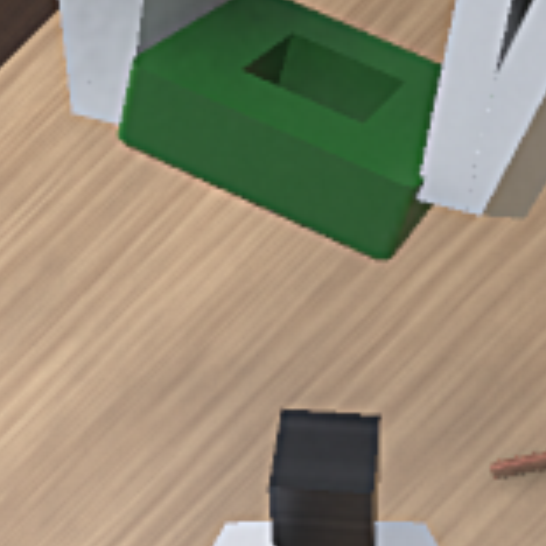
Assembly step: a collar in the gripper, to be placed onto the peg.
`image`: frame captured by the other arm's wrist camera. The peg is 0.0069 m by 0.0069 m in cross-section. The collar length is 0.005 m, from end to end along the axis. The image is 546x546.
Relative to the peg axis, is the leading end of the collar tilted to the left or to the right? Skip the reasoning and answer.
Left
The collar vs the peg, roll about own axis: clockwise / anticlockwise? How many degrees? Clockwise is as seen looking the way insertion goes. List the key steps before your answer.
Across its leading end, its midline runs from (179, 94) to (432, 207)
Matched to the peg, that would run from (166, 110) to (439, 189)
So it's rolled about 17° clockwise
=> Clockwise, 17 degrees
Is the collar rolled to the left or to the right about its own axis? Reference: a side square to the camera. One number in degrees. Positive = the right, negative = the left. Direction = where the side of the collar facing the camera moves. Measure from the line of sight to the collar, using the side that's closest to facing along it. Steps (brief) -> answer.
Across its leading end, its midline runs from (179, 94) to (432, 207)
Square to the camera, that would run from (167, 107) to (439, 192)
So it's rolled about 15° to the left
=> -15
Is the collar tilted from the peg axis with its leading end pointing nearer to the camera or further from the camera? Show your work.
If it were straight, the collar would be seen about 54° from end-on
It's seen about 63° from end-on
Its back end leans 63 - 54 = 9° further from the camera, so its leading end points nearer to the camera
=> Nearer
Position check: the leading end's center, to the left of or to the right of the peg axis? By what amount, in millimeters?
Left, 0.9 mm
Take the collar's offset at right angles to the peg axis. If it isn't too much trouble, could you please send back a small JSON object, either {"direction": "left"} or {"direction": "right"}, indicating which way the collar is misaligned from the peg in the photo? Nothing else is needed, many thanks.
{"direction": "left"}
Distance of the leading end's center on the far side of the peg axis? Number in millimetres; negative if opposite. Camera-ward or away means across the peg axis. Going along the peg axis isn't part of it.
4.6
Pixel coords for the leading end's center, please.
(304, 150)
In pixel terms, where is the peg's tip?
(325, 449)
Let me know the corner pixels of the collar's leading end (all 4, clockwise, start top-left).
(110, 142), (237, 54), (471, 157), (386, 268)
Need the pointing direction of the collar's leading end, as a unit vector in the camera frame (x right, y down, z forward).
[-0.27, 0.77, 0.57]
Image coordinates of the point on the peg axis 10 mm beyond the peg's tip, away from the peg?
(324, 345)
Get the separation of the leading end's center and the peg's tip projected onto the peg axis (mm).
21.4 mm
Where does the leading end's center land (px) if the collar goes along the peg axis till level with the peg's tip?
(311, 399)
